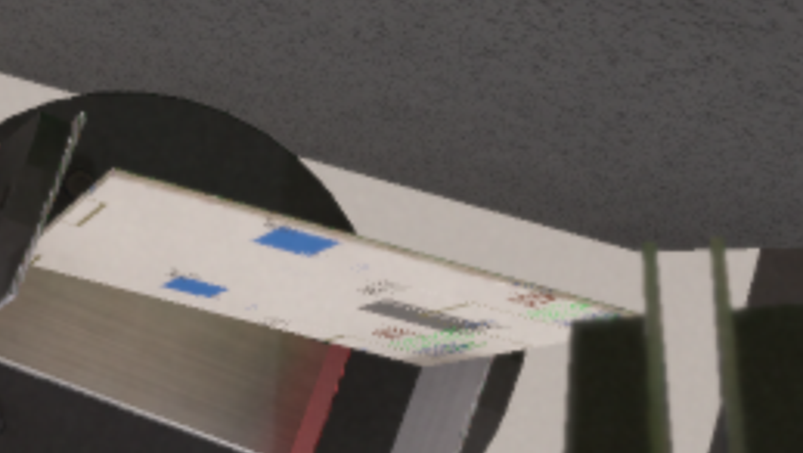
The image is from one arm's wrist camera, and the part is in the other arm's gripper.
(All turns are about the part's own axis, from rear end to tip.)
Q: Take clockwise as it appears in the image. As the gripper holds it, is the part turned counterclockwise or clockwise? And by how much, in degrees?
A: 7° counterclockwise
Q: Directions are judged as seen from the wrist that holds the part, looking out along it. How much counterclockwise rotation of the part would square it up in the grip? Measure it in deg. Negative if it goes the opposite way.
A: 7
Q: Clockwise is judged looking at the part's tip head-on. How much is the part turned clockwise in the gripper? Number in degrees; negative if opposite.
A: -7
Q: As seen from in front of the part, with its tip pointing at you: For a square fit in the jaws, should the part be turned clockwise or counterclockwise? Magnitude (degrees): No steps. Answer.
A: 7° clockwise
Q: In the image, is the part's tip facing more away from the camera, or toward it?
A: Toward
